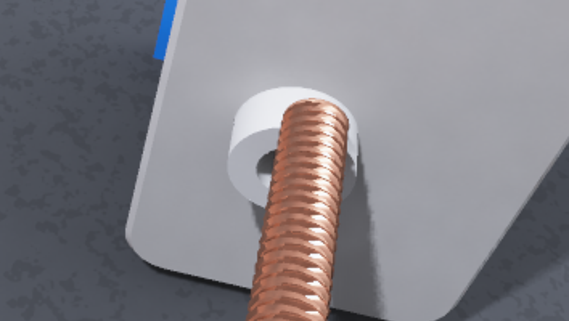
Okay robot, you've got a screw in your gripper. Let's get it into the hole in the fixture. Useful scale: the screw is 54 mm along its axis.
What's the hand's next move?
Swing the screw's back end 2° right, pivoting on its tip. Shift the screw 2.3 mm left and 9.8 mm away from the camera. Then push it straight in.

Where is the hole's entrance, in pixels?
(291, 172)

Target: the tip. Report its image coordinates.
(315, 120)

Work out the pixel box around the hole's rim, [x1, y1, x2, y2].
[256, 147, 326, 195]

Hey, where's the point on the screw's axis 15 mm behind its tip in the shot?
(301, 220)

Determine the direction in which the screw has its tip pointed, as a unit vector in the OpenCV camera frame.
[0.18, -0.66, 0.73]

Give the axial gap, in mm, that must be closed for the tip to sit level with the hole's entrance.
0.3 mm

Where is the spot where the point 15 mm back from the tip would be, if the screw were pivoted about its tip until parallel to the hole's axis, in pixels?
(307, 221)

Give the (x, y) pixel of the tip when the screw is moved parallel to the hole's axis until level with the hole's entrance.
(315, 118)
